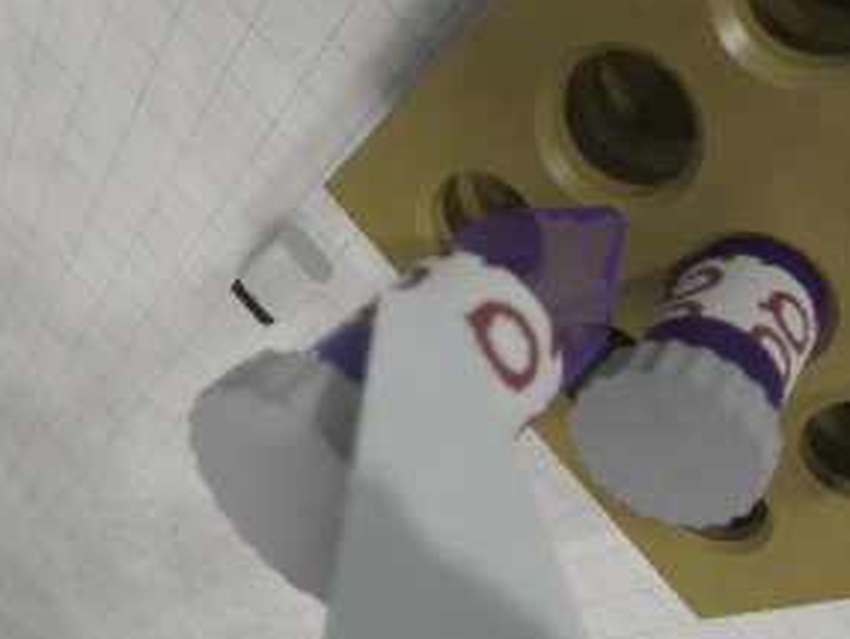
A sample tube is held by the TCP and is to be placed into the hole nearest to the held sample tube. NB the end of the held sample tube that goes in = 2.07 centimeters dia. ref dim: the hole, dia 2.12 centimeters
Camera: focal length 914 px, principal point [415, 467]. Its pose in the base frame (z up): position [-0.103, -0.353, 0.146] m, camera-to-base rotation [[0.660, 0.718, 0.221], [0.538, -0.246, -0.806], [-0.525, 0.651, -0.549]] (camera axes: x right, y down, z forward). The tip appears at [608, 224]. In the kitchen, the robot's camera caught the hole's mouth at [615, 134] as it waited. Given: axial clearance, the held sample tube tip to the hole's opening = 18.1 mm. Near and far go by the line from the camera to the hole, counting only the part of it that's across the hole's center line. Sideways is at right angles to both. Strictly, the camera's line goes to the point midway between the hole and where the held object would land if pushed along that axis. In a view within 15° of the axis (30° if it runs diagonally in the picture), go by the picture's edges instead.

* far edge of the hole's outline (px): [574, 184]
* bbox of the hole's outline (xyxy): [546, 56, 690, 204]
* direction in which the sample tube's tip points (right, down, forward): [0.60, -0.58, 0.55]
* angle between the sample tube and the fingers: 40°
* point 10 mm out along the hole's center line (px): [584, 168]
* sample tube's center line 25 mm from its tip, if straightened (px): [516, 338]
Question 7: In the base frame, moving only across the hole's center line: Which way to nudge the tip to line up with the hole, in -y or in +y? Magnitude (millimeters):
3 mm -y
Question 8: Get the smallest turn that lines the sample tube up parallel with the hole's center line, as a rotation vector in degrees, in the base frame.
[-1, 6, 0]
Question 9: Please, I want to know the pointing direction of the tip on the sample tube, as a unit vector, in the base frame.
[0.10, 0.02, -0.99]
